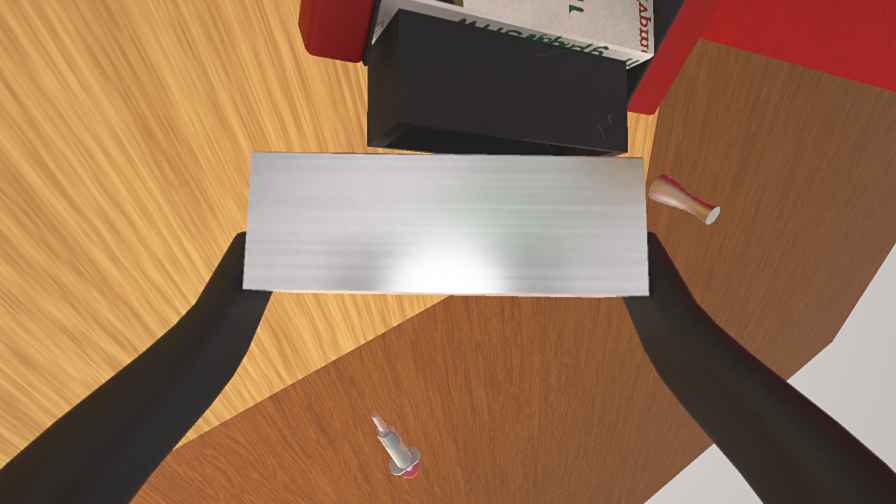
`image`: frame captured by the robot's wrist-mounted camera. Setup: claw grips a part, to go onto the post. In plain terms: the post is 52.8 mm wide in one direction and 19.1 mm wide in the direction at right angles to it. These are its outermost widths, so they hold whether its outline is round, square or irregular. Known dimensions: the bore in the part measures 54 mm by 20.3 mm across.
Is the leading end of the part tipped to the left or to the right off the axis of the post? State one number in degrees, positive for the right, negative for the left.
1
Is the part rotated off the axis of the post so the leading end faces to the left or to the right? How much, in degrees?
right, 1 deg
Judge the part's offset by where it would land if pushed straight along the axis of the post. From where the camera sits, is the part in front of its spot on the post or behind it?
in front
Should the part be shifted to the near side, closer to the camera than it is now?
No
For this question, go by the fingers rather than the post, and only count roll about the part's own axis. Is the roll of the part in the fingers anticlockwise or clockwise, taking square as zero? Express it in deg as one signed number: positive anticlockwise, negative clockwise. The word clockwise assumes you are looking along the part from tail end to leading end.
0
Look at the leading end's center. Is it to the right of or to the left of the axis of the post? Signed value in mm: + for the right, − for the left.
-10
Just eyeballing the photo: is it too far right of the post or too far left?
It's too far left.
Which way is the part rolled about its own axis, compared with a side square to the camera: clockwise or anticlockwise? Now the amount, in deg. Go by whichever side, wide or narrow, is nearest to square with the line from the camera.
0 deg
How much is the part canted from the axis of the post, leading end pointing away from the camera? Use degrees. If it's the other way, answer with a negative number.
4
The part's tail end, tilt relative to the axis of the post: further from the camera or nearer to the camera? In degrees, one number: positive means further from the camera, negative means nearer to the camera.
-4
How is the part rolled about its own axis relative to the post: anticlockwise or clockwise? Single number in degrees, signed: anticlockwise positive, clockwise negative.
25
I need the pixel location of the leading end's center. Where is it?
(447, 174)
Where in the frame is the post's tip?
(500, 149)
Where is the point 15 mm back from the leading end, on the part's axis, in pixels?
(446, 261)
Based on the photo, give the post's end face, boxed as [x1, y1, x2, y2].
[366, 122, 628, 168]
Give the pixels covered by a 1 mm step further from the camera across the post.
1.1
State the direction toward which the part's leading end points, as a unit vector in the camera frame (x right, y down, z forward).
[0.02, -0.99, 0.12]
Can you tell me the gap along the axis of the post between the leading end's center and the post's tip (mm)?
9 mm
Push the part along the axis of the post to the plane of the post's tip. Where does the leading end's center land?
(447, 123)
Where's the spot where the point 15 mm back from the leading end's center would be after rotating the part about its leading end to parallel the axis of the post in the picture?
(447, 261)
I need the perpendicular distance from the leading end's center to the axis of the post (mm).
22 mm
